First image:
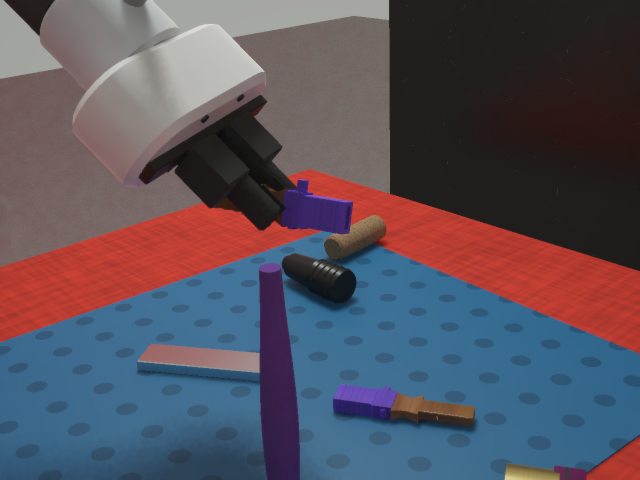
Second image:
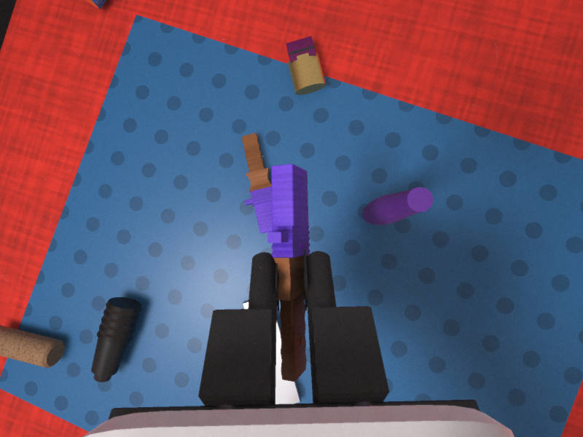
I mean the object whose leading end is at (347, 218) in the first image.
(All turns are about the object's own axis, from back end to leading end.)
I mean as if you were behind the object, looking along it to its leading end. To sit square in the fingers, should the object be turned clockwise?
yes
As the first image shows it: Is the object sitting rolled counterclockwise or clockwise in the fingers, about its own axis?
clockwise
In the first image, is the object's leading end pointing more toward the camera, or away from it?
toward
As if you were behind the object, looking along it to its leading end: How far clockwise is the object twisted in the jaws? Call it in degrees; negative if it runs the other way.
-23
